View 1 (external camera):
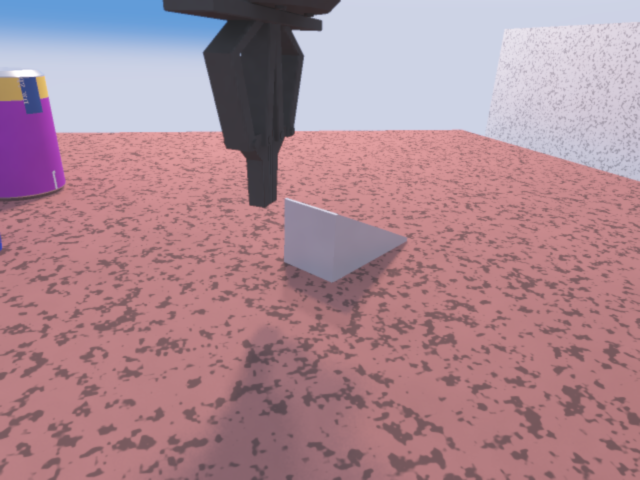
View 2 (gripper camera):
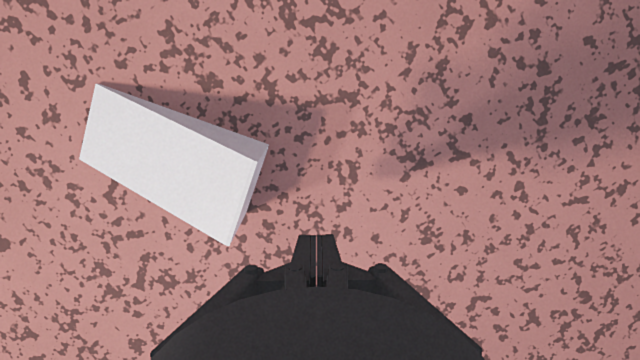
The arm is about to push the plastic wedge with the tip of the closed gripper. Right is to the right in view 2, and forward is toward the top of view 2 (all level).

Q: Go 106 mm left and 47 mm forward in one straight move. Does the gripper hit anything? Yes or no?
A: No
